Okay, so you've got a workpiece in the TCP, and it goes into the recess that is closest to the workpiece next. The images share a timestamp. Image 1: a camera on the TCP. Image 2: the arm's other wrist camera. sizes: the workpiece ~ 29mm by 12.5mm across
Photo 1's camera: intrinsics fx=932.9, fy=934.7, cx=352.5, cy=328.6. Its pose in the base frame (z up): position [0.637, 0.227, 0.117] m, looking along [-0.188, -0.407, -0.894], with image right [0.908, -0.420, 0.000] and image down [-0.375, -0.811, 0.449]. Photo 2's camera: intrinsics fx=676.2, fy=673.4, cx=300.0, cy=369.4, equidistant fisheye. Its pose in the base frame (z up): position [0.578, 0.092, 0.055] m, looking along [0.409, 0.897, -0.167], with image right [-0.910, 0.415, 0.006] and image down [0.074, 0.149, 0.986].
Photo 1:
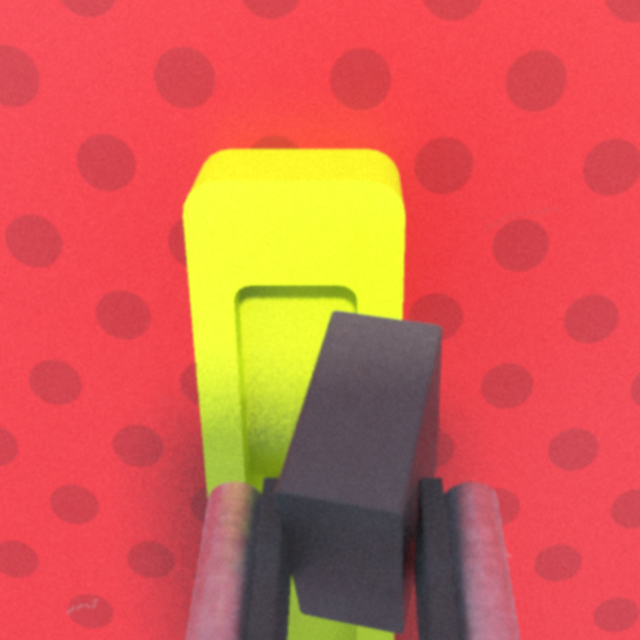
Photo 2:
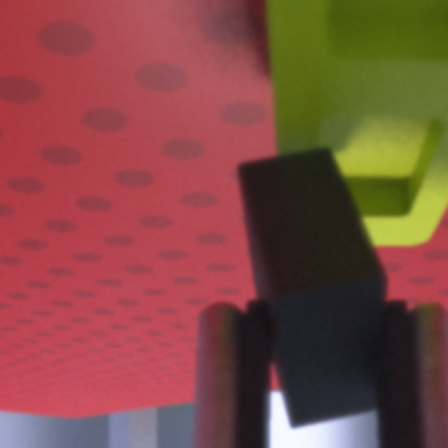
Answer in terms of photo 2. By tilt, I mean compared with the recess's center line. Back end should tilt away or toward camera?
away
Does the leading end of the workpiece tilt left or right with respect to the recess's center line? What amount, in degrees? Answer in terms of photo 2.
14.2° left
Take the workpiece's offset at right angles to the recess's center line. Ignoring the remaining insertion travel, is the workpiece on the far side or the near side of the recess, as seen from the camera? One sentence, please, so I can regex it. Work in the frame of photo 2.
It is on the far side.
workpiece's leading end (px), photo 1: (388, 394)
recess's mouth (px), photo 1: (298, 397)
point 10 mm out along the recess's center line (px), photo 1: (294, 440)
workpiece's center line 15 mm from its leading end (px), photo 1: (361, 503)
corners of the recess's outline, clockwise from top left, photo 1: (232, 285), (357, 285), (357, 497), (245, 497)
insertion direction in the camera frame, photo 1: [0.00, -0.45, 0.89]
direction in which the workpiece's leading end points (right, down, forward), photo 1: [0.22, -0.76, 0.61]
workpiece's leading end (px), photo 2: (290, 233)
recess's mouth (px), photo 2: (371, 174)
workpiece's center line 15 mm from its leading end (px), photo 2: (316, 312)
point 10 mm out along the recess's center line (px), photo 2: (374, 240)
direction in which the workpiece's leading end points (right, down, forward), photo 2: [-0.23, -0.81, 0.54]
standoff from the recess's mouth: 7.2 mm
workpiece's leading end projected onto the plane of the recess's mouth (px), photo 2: (290, 187)
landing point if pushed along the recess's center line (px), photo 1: (386, 365)
